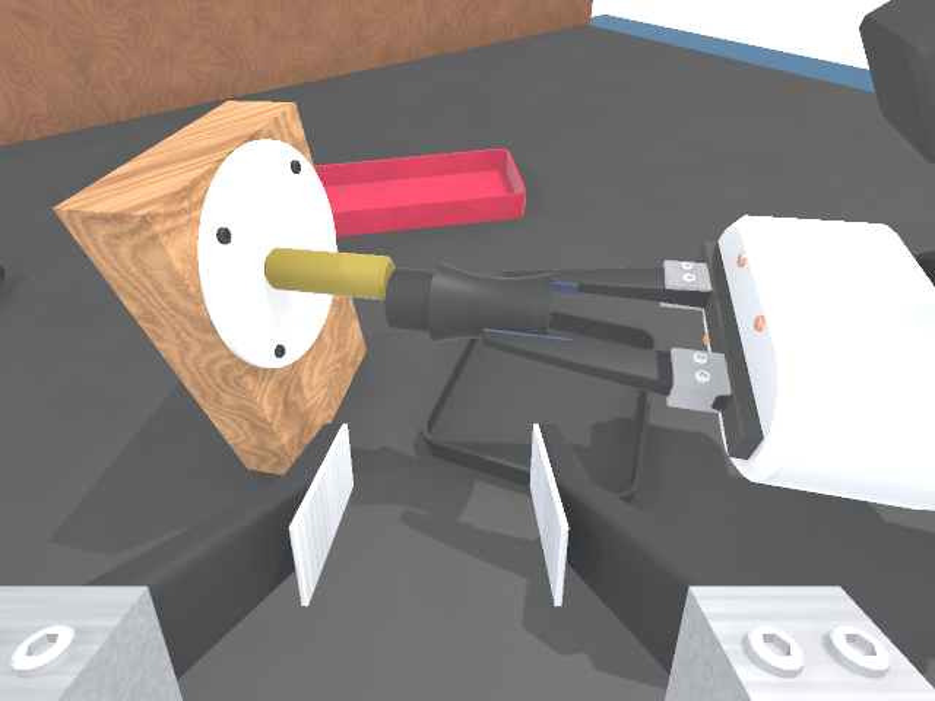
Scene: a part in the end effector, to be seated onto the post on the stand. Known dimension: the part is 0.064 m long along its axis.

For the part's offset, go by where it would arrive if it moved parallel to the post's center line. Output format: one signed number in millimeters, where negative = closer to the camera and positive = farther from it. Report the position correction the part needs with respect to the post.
-6

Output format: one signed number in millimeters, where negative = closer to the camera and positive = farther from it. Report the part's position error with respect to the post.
6

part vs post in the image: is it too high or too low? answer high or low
low

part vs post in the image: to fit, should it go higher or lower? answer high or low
high
